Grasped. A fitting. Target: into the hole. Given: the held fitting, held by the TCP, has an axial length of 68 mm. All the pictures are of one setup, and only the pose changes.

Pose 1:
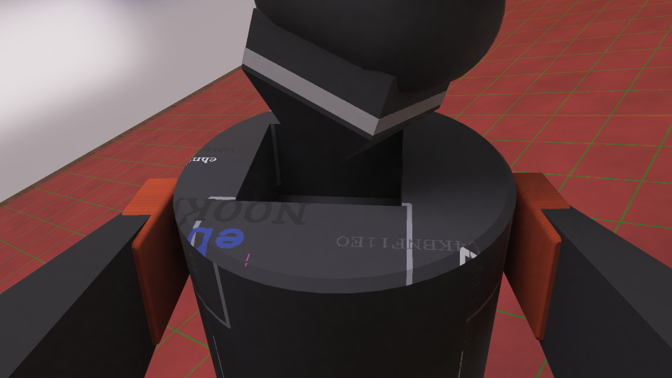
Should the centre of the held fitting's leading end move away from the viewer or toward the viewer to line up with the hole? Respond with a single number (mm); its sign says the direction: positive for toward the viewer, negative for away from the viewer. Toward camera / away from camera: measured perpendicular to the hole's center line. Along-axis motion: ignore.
1.9
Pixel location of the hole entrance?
(327, 159)

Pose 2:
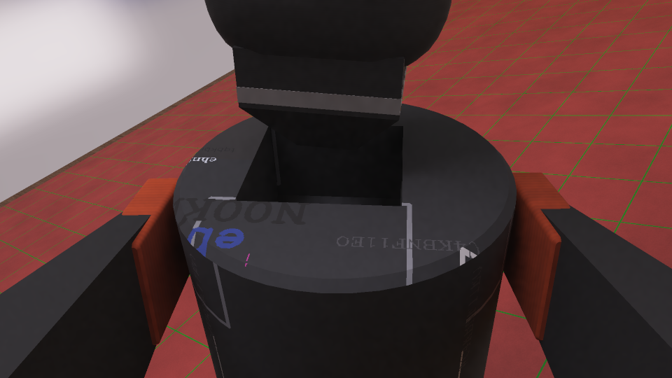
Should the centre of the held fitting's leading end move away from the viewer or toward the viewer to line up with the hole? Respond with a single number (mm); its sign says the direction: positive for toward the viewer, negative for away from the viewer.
5.9
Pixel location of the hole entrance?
(327, 159)

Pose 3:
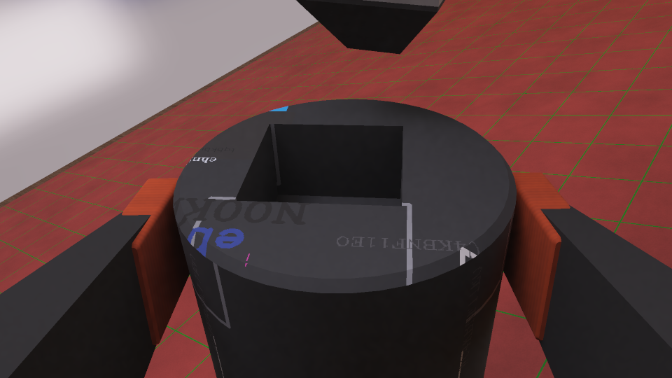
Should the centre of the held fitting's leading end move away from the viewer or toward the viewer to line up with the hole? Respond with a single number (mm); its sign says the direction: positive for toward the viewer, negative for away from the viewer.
24.8
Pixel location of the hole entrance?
(327, 159)

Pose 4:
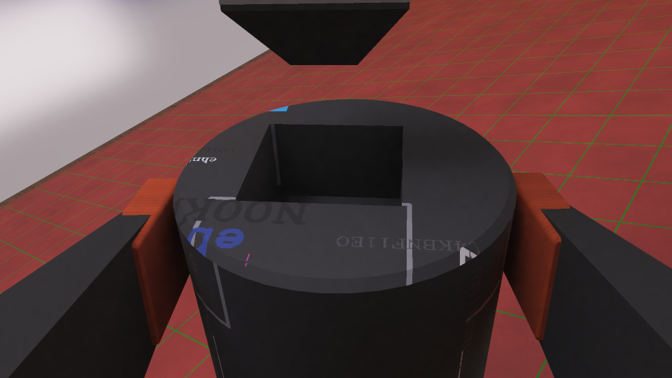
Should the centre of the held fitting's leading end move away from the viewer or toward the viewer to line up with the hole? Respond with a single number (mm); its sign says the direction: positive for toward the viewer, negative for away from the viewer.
2.4
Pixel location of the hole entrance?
(327, 159)

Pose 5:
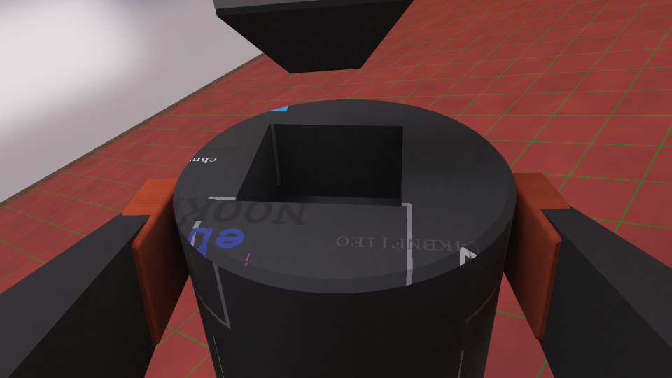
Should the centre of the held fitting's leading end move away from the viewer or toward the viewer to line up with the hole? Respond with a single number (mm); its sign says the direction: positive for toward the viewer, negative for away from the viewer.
-2.1
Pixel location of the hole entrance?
(327, 159)

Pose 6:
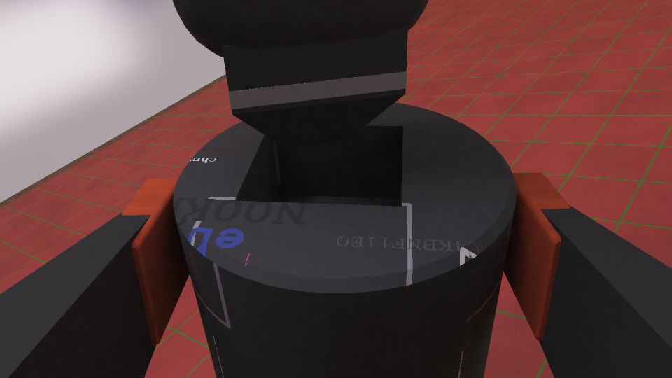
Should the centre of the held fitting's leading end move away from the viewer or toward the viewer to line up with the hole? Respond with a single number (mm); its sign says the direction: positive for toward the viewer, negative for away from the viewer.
0.6
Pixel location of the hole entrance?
(327, 159)
